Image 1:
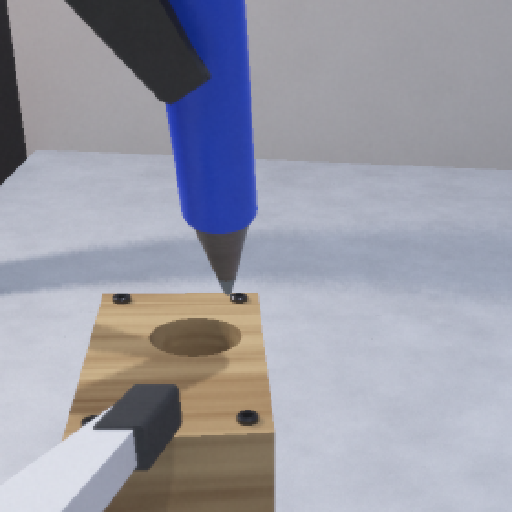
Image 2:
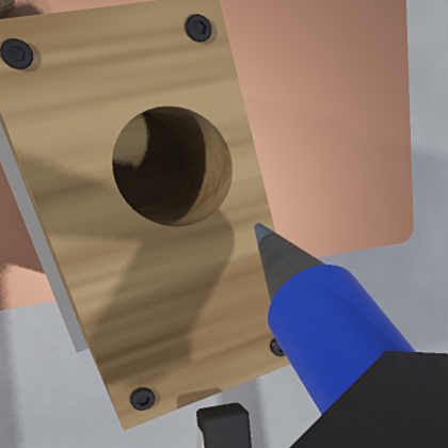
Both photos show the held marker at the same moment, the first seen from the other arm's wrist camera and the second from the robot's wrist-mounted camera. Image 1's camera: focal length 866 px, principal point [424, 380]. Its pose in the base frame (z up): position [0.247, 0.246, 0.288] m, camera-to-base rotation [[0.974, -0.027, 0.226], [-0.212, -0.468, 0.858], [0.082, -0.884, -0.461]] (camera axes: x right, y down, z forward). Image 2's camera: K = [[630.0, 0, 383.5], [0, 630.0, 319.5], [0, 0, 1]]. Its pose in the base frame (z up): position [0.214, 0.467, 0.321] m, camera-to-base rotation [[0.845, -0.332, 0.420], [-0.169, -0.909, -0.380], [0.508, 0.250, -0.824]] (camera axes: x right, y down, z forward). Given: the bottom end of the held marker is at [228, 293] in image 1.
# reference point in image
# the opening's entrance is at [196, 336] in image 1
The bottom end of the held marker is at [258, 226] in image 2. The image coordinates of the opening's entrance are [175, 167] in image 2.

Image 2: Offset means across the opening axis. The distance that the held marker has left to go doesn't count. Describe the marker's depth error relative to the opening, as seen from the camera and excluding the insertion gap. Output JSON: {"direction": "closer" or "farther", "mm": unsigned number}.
{"direction": "farther", "mm": 13.2}
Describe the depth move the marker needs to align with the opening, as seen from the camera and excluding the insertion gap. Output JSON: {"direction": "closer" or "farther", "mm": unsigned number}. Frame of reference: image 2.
{"direction": "closer", "mm": 13.2}
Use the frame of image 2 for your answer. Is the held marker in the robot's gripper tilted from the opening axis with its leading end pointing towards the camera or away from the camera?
Towards
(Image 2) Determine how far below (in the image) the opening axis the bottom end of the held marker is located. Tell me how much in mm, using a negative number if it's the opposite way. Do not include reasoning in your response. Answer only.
6.1
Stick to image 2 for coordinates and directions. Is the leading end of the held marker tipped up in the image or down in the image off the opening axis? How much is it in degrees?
21 degrees up
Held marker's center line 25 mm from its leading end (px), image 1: [219, 210]
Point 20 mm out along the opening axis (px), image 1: [193, 262]
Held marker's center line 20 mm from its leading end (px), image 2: [301, 287]
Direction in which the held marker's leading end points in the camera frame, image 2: [-0.48, -0.60, 0.64]
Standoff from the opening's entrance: 16.7 mm
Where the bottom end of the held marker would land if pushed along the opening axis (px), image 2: [230, 216]
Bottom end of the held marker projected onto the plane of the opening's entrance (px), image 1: [229, 356]
